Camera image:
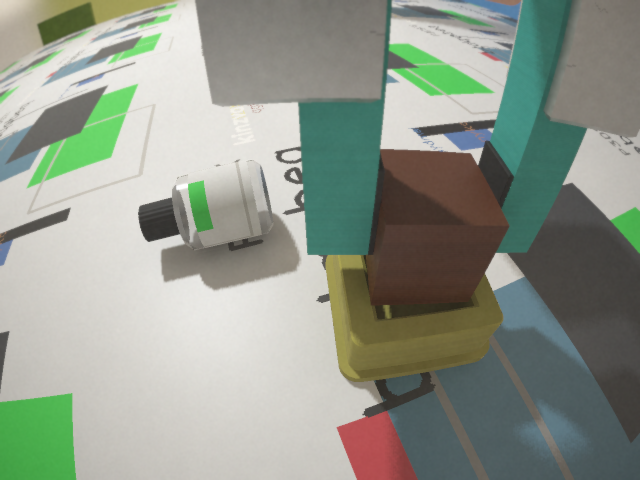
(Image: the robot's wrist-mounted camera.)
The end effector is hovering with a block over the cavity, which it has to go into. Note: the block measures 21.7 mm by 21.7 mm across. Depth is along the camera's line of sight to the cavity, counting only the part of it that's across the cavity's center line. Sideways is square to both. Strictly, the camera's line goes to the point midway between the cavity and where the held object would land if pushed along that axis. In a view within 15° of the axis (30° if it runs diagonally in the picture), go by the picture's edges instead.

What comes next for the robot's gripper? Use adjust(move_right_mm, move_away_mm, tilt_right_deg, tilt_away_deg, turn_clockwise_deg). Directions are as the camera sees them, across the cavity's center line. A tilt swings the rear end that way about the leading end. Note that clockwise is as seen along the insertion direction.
adjust(1.0, -0.4, 0, 0, -6)

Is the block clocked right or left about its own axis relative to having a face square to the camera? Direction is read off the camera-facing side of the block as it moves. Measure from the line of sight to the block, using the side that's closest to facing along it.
Right
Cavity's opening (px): (416, 269)
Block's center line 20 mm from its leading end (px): (432, 196)
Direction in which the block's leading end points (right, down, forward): [0.01, 0.68, 0.74]
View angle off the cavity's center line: 40 deg
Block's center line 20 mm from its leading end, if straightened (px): (432, 196)
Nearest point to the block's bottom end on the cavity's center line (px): (417, 266)
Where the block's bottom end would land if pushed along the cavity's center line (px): (412, 266)
